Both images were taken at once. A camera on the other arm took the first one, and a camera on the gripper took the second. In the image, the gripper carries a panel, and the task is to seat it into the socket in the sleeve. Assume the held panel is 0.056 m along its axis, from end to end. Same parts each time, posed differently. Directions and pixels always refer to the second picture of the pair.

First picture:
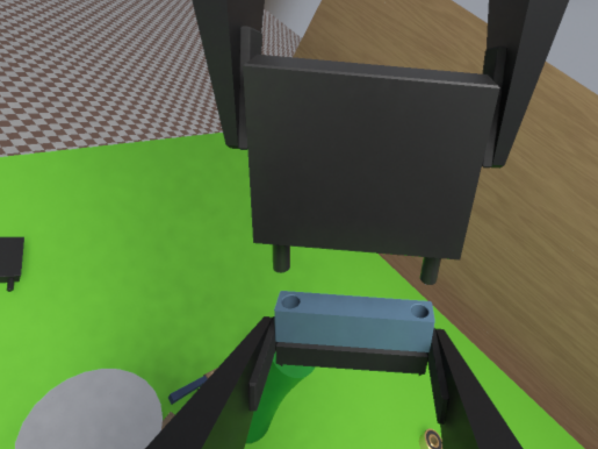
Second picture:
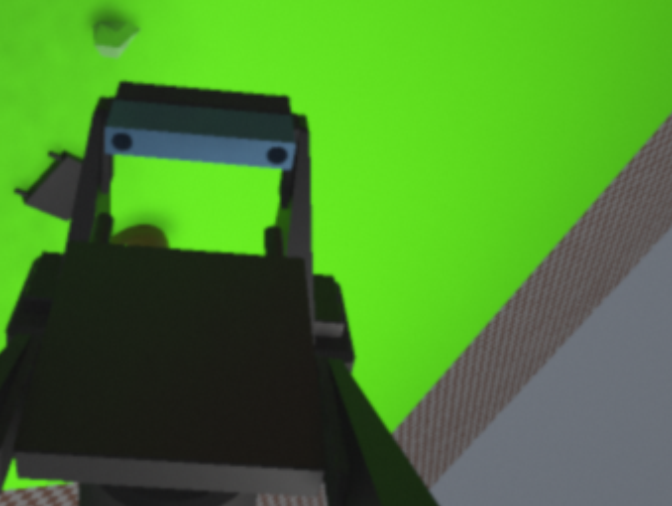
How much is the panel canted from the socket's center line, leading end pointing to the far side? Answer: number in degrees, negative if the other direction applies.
-3
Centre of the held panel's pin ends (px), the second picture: (189, 224)
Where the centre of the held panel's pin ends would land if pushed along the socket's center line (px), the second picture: (194, 173)
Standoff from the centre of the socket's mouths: 19 mm

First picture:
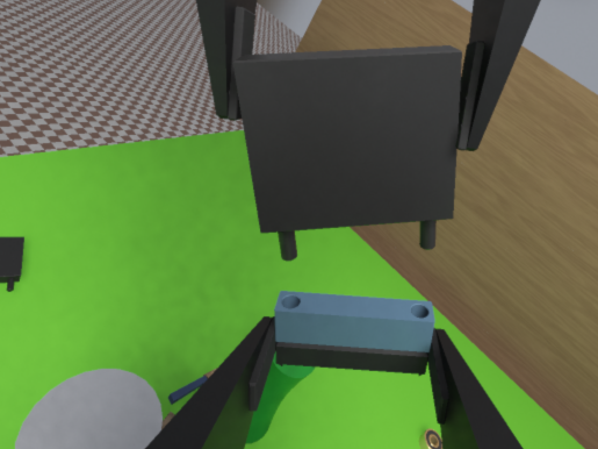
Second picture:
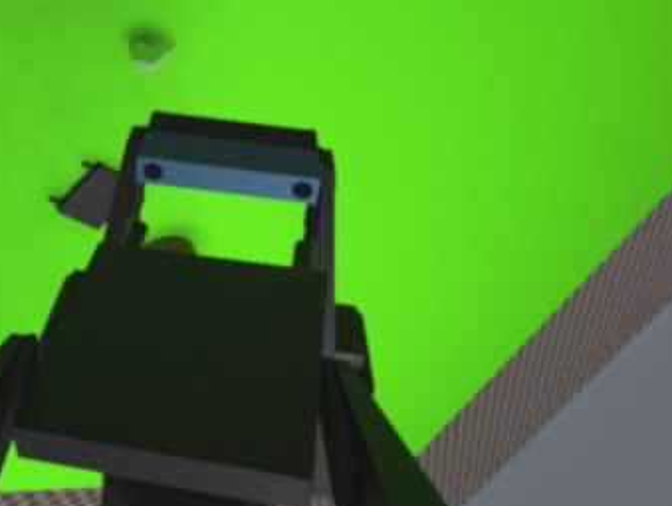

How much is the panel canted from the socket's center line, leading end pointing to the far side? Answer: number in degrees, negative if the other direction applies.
0
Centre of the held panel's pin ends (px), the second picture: (220, 235)
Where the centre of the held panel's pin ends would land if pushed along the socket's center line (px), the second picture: (227, 180)
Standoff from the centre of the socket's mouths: 20 mm

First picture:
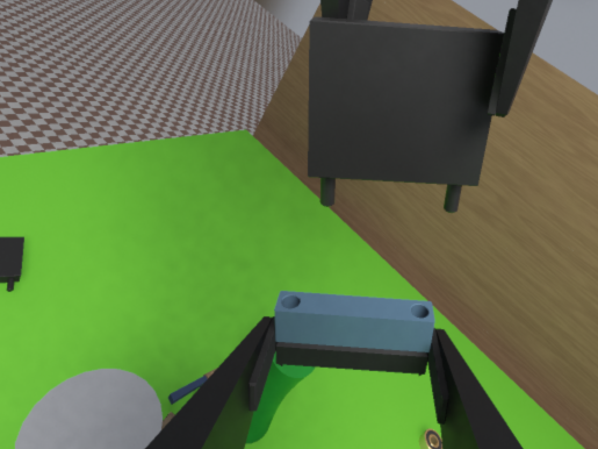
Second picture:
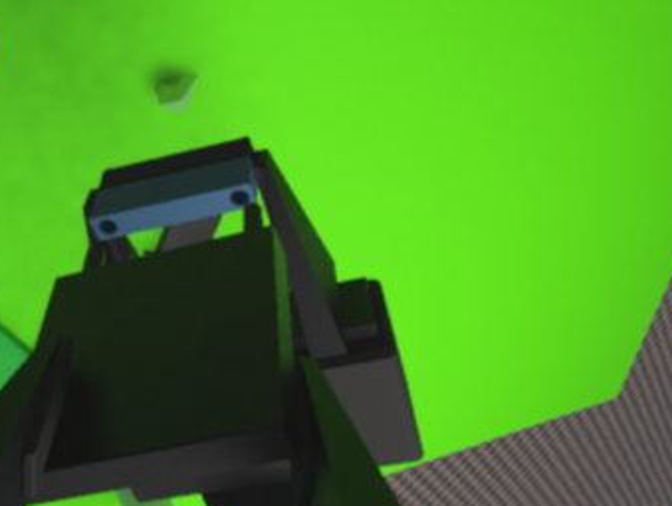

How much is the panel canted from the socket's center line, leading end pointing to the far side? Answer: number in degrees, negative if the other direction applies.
0
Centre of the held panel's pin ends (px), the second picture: (173, 228)
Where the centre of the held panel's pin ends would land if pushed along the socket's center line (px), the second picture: (181, 160)
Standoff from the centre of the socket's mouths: 25 mm

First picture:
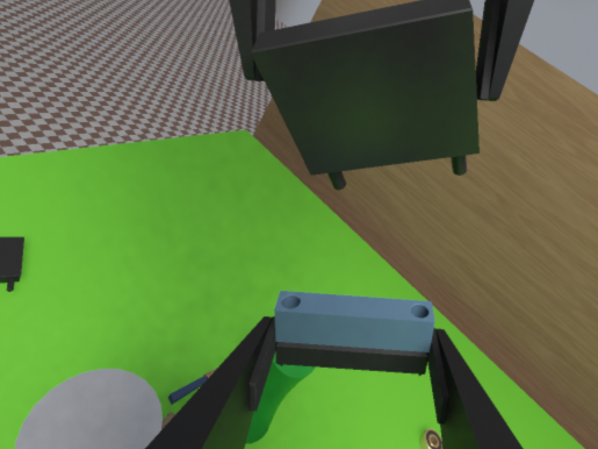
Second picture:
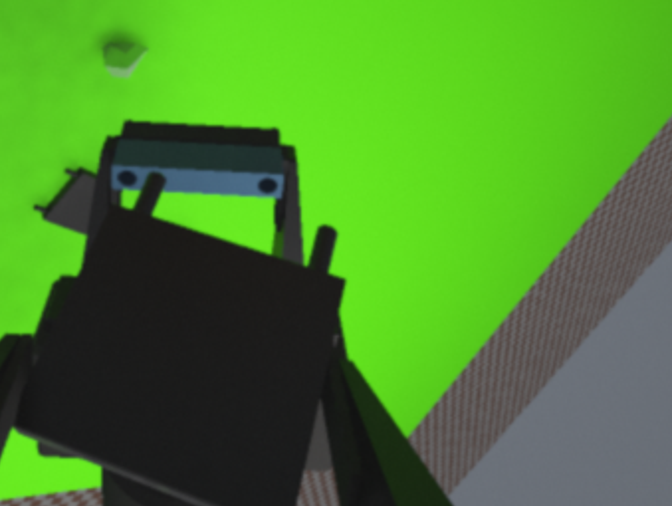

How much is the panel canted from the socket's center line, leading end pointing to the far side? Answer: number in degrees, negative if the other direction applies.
-22
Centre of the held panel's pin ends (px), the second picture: (241, 201)
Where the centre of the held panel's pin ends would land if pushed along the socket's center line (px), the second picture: (241, 117)
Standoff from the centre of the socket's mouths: 33 mm

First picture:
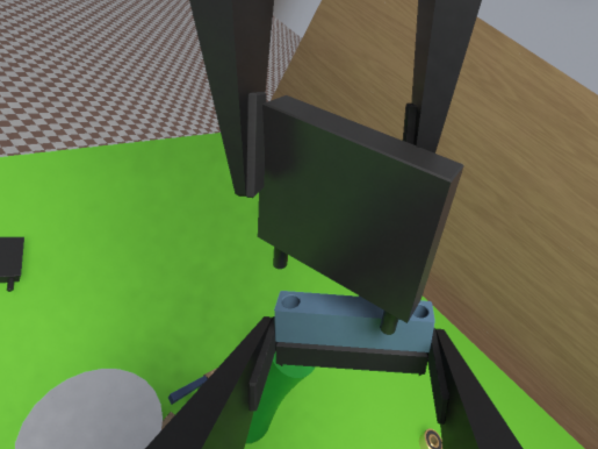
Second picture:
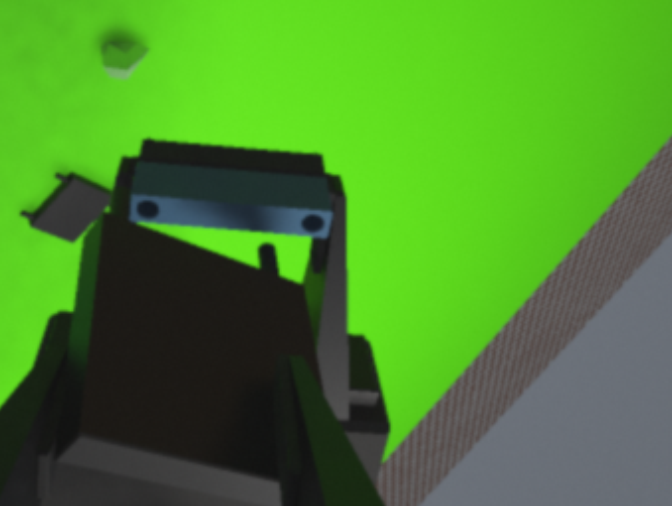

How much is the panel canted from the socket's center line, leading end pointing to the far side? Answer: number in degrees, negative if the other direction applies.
-6
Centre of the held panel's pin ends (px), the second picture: (197, 220)
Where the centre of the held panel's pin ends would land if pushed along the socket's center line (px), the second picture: (197, 211)
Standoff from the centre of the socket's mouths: 3 mm

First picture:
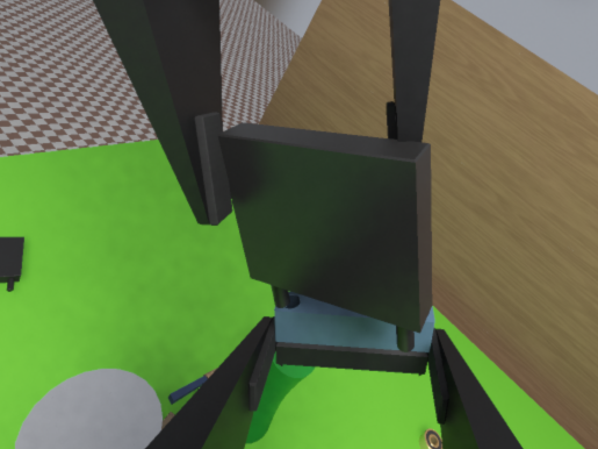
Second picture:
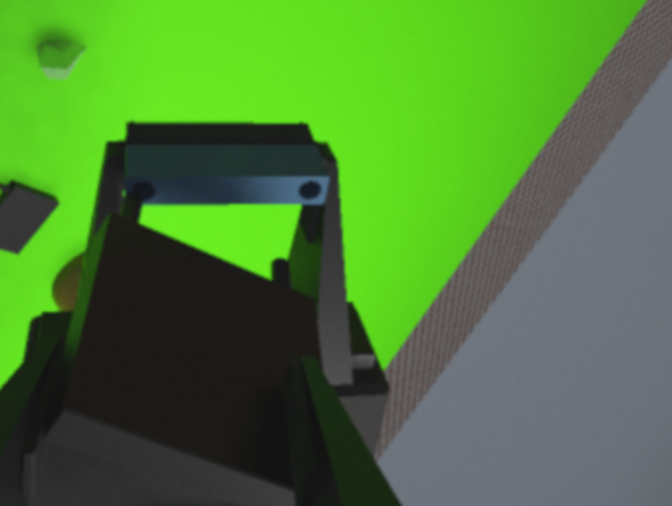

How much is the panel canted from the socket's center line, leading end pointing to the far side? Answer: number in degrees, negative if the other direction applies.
1
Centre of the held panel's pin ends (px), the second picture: (208, 231)
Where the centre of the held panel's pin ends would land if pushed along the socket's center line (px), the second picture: (207, 223)
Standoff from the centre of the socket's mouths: 3 mm
